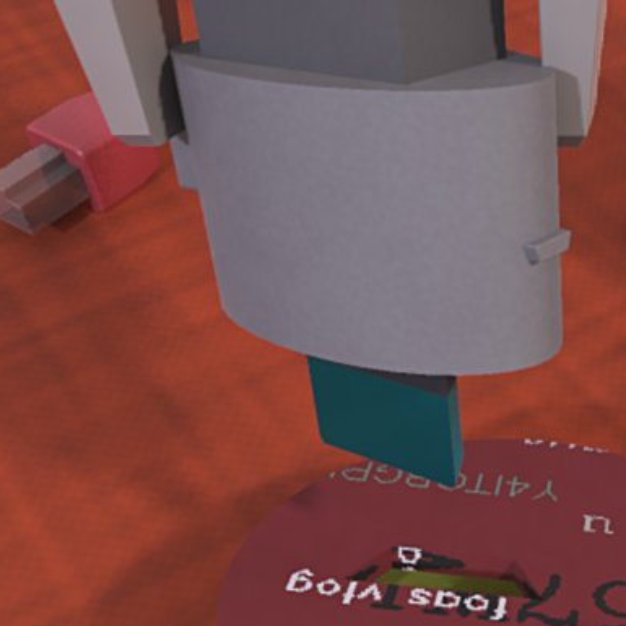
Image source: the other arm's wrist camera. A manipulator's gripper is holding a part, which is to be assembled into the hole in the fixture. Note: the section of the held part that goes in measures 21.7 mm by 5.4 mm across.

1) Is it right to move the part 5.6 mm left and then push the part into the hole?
Not yet. That move goes the wrong way. Tilt the part's tail end 5 deg right and 4 deg towards the camera, pivoting on its tip. Turn it 30 deg counterclockwise, as seen from its tail end. Move the part 5.6 mm right. Then slide it straight in.
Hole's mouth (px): [448, 570]
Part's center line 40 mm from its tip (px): [358, 105]
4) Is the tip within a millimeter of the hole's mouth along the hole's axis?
No
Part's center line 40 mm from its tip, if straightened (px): [390, 112]
